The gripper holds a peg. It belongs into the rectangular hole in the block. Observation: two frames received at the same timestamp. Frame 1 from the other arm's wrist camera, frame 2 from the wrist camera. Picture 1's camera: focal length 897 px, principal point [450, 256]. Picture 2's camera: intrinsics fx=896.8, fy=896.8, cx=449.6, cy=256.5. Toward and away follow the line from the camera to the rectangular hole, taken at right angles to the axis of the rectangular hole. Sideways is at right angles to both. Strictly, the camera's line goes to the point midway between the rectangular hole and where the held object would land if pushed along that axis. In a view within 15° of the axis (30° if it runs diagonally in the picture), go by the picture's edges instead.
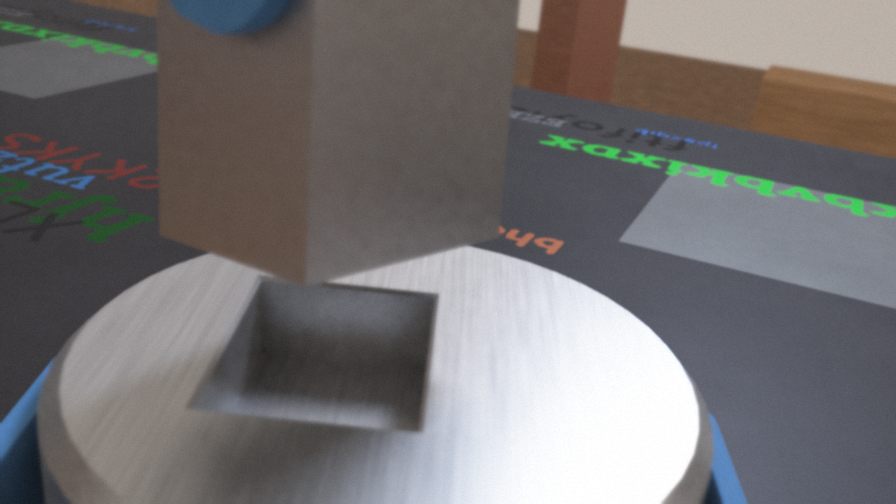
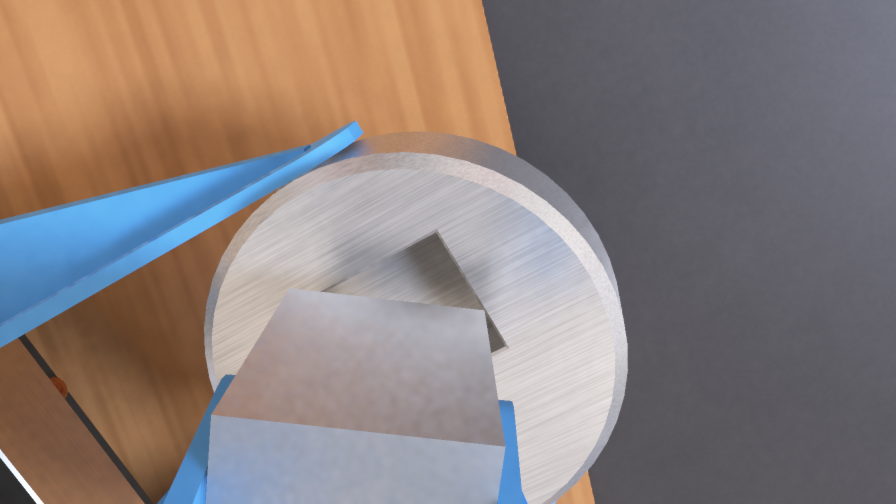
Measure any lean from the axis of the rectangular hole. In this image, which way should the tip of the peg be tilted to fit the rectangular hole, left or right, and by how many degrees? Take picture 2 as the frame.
Right, 4 degrees

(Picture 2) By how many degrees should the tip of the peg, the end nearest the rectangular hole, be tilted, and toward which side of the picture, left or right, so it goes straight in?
4° to the right

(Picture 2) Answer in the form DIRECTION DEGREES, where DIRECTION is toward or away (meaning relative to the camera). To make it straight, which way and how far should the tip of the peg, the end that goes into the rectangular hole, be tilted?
toward 8

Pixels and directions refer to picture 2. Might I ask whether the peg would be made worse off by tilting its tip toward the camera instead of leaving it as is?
No

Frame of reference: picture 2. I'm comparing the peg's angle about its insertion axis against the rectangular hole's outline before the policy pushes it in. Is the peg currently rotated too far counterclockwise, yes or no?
No.

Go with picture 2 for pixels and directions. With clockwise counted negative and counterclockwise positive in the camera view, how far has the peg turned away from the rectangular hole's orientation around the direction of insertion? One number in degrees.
-37°
